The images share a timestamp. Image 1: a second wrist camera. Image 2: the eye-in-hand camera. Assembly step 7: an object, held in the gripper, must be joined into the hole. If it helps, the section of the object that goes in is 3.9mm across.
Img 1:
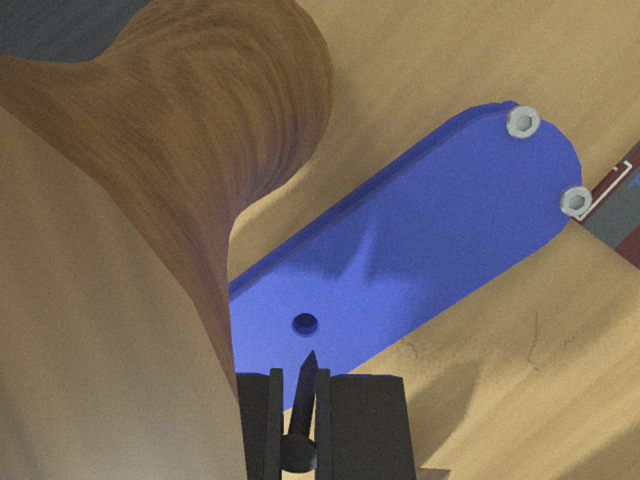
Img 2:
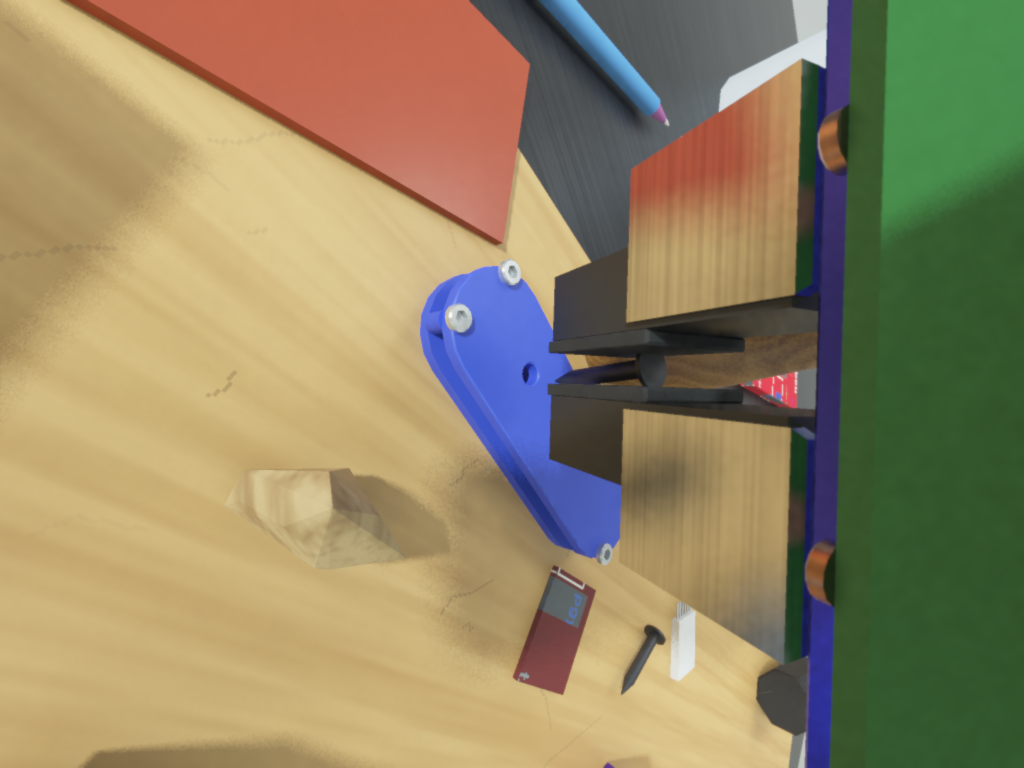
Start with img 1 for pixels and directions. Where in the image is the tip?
[313, 351]
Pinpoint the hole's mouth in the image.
[305, 324]
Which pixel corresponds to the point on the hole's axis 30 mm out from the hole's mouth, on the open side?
[298, 413]
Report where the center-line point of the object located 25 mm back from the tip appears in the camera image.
[296, 445]
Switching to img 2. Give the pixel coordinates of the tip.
[555, 381]
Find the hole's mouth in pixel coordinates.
[531, 374]
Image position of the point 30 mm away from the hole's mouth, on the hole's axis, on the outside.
[636, 369]
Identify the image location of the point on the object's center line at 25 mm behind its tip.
[643, 368]
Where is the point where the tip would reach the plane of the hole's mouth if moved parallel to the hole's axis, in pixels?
[528, 381]
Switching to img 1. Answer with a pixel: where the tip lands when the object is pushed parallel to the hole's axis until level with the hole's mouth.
[314, 328]
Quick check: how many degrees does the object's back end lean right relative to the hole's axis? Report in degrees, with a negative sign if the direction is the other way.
-4
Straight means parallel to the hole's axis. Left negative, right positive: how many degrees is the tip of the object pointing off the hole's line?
4°
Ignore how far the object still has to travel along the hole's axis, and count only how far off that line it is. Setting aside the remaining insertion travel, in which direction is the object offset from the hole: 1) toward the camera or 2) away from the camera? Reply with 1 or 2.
2
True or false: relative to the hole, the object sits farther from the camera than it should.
True
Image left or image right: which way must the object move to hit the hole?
Image left
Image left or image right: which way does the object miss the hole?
Image right
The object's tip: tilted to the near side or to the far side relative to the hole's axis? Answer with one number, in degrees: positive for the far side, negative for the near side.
-7
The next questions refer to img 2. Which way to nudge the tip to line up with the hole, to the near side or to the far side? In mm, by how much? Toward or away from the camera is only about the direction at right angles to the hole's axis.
Far side, 1.0 mm
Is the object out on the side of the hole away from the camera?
No
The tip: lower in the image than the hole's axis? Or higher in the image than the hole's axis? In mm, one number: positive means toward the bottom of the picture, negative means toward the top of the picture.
1.9
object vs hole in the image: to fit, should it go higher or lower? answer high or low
high
